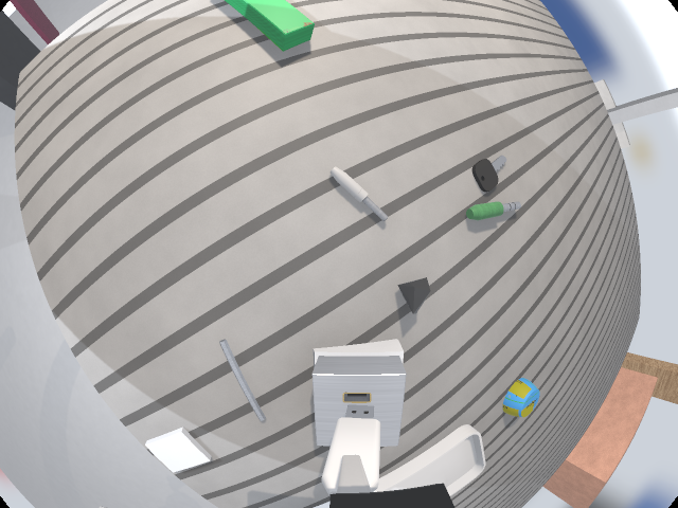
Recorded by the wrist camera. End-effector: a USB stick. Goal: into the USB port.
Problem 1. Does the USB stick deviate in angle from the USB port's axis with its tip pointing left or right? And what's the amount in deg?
Right, 5°
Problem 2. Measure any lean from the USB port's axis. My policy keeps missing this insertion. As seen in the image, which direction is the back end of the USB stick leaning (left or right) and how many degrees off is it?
Left, 5 degrees
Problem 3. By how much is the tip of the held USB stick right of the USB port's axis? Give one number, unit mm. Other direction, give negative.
1.8
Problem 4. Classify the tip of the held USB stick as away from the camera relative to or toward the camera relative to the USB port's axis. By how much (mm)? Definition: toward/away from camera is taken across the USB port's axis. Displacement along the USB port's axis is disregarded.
Toward, 0.3 mm
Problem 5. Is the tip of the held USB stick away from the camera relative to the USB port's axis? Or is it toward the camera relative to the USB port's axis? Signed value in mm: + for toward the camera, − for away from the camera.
0.3
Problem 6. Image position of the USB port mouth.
[357, 397]
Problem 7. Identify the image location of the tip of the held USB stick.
[360, 408]
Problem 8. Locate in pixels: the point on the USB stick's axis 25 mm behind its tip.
[355, 445]
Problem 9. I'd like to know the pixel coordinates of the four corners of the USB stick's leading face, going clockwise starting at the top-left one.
[347, 404], [374, 405], [373, 413], [347, 411]
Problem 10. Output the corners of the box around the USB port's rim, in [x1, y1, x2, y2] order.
[344, 393, 369, 401]
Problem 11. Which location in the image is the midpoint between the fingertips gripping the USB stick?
[350, 467]
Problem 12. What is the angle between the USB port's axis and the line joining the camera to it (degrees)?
33°
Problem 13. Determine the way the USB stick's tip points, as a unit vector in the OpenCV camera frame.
[0.15, -0.04, 0.99]
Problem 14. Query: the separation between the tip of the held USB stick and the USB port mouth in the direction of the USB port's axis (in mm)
10.3 mm
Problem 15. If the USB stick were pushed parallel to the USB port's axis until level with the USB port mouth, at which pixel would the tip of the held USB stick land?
[360, 397]
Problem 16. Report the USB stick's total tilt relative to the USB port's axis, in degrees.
5°
